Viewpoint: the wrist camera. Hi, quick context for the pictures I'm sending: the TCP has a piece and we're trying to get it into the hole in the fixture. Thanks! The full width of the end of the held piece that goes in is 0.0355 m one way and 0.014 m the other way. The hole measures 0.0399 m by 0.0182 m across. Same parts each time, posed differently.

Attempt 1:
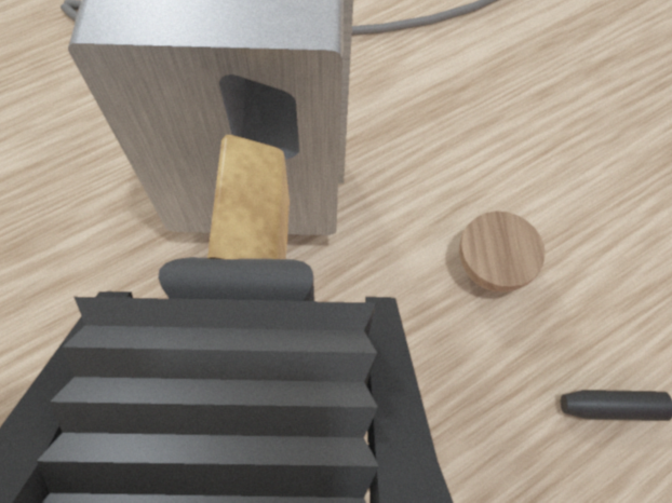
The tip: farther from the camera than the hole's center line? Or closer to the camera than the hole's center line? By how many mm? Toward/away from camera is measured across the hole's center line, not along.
Closer, 0.3 mm
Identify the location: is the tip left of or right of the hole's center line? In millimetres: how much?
Right, 0.1 mm
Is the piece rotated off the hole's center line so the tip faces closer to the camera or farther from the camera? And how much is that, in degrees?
0 degrees
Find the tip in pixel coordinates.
(260, 174)
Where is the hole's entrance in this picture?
(263, 126)
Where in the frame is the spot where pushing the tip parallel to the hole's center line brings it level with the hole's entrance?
(264, 125)

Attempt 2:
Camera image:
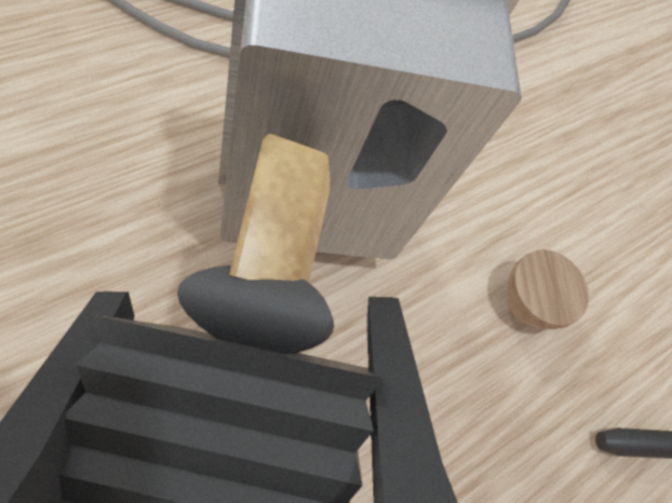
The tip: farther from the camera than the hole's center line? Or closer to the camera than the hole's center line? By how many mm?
Closer, 6.1 mm
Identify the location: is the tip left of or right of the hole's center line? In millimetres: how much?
Left, 23.2 mm
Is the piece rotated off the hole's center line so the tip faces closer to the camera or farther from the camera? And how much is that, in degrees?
Closer, 15 degrees
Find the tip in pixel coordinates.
(302, 164)
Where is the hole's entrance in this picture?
(396, 152)
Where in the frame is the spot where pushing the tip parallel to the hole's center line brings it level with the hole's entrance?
(303, 138)

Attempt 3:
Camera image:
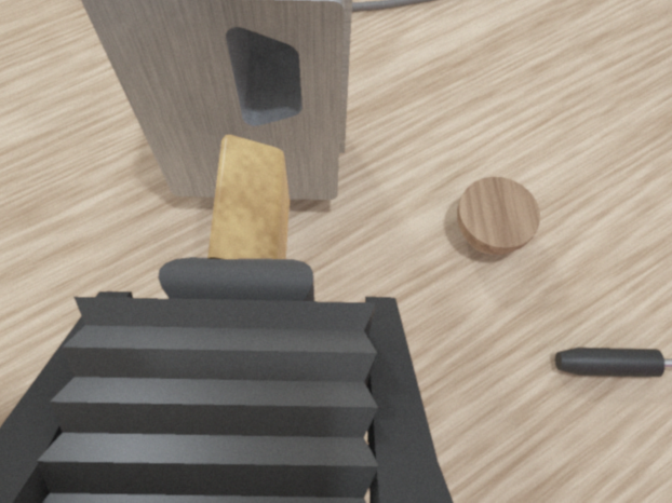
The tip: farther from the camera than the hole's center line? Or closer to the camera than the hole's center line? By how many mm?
0.0 mm
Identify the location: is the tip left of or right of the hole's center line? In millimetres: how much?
0.0 mm
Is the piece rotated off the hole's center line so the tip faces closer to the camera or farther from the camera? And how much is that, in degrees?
0 degrees
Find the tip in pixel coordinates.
(260, 174)
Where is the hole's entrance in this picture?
(267, 82)
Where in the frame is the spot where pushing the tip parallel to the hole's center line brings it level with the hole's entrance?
(267, 82)

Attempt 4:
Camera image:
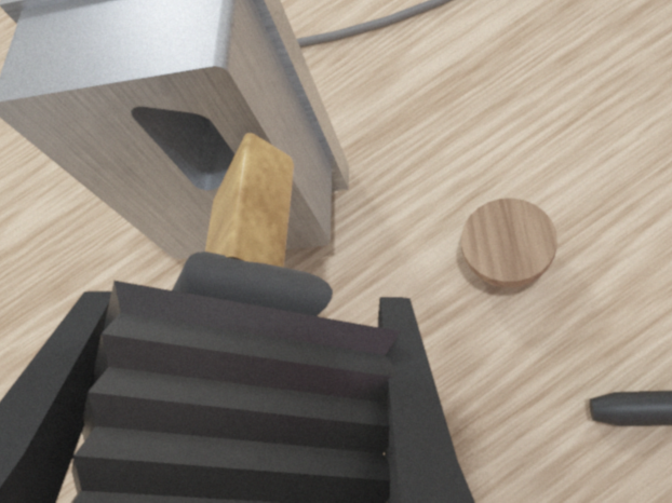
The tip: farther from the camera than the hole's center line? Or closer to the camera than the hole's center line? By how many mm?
Closer, 7.0 mm
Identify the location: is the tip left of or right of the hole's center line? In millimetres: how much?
Right, 15.2 mm
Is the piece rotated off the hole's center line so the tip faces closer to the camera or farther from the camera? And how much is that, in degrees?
Closer, 1 degree
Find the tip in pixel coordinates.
(254, 174)
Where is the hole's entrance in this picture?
(197, 150)
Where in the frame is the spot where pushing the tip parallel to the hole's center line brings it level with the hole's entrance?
(257, 144)

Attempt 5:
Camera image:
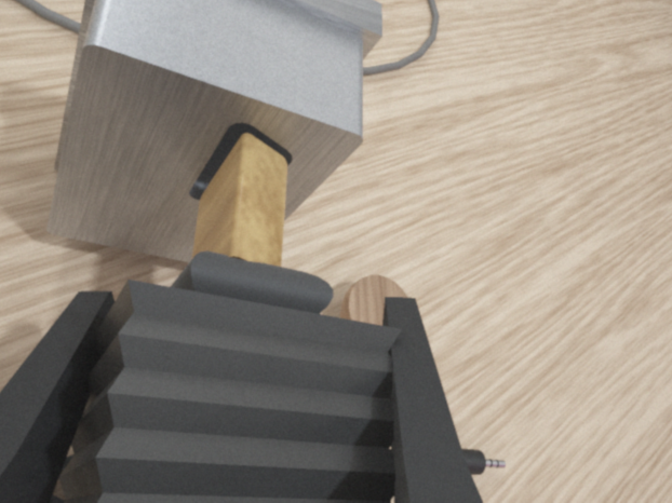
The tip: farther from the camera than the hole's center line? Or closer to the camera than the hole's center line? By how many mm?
Closer, 0.7 mm
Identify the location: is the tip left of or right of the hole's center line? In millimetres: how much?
Right, 1.0 mm
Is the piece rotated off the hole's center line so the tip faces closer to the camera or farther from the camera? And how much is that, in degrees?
0 degrees
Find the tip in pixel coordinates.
(245, 174)
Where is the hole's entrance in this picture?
(241, 172)
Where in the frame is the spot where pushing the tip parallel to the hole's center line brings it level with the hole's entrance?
(245, 171)

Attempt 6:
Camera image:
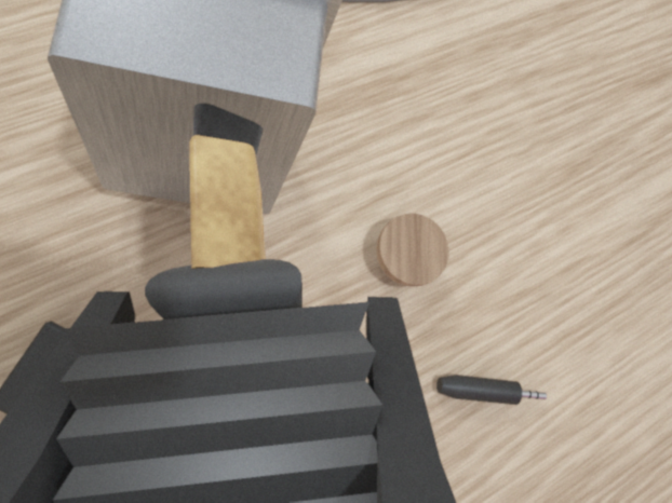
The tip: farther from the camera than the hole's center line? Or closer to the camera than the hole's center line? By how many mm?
Closer, 15.9 mm
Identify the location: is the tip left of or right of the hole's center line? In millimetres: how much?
Right, 2.0 mm
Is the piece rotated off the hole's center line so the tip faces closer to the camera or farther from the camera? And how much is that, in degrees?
Farther, 8 degrees
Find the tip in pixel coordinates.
(229, 169)
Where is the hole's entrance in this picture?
(226, 140)
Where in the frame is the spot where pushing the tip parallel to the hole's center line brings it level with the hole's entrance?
(237, 116)

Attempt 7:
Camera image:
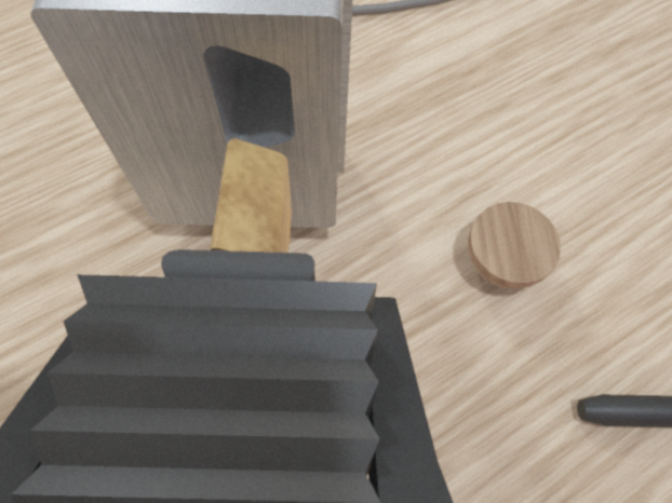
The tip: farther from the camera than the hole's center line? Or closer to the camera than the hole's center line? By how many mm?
Farther, 17.9 mm
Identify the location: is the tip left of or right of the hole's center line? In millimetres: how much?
Right, 3.7 mm
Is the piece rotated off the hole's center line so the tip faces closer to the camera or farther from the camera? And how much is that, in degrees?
Farther, 7 degrees
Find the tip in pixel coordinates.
(263, 183)
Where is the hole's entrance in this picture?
(254, 106)
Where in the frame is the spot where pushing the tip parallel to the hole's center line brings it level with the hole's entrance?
(266, 149)
